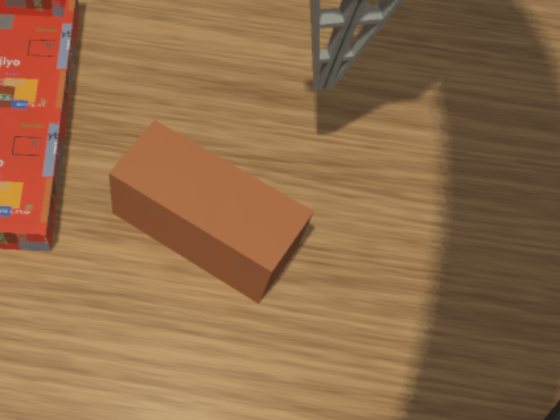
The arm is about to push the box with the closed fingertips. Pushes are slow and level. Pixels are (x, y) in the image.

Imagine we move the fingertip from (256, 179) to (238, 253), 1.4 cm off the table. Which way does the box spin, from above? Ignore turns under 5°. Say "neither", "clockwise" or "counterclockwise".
clockwise
